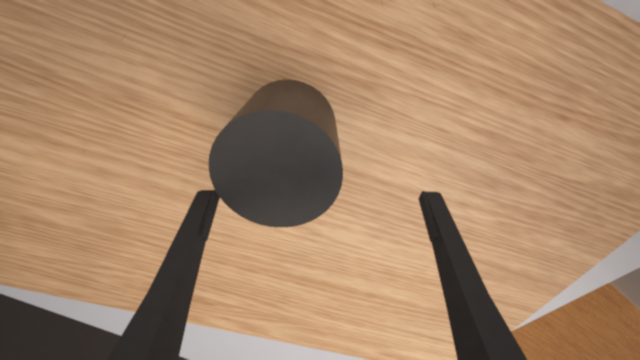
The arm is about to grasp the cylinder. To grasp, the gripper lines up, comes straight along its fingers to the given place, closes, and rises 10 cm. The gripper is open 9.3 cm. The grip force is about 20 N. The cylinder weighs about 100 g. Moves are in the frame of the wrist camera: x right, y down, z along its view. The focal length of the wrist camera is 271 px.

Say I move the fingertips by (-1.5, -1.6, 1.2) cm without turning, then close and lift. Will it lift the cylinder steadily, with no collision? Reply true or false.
true
